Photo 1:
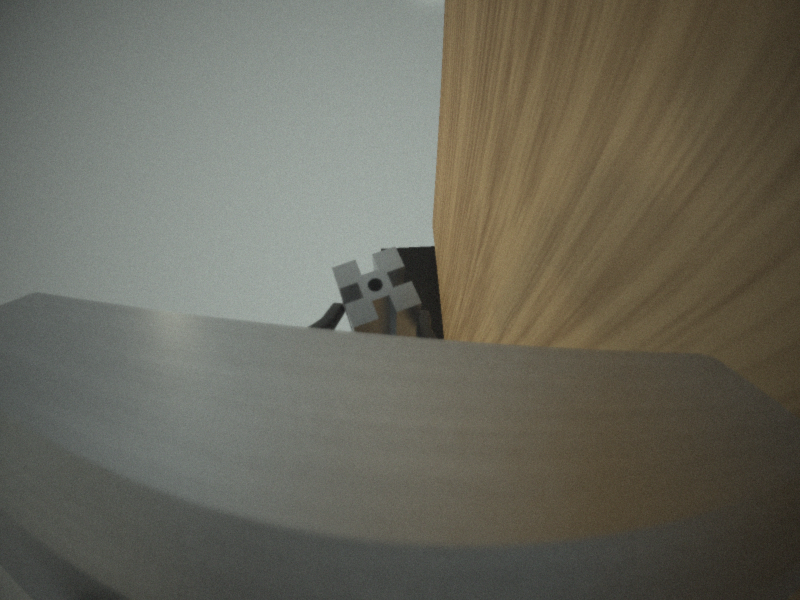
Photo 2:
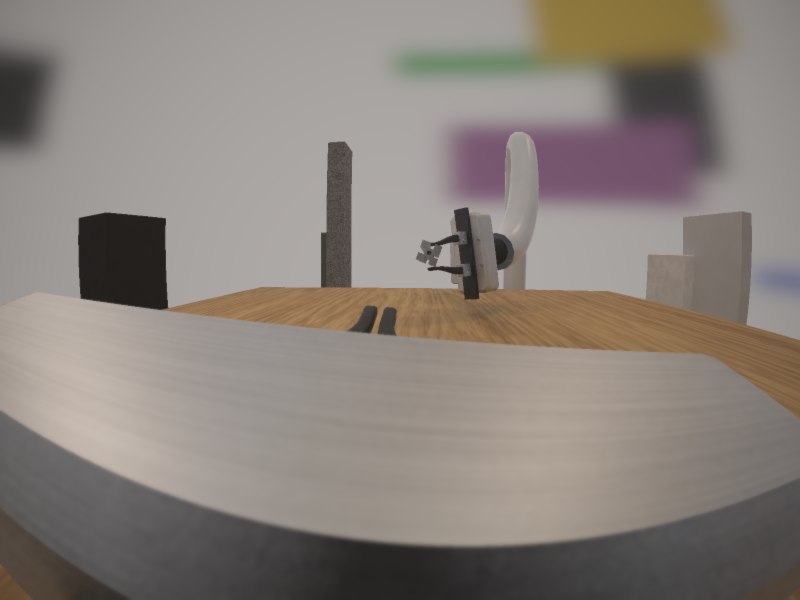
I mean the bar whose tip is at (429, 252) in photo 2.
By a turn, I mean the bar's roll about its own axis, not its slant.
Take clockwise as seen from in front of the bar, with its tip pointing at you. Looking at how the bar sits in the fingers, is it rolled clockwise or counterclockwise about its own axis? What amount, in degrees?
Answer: clockwise, 26.7 degrees
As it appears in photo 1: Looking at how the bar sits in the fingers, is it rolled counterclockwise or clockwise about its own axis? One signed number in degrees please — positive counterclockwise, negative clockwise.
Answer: +26.7
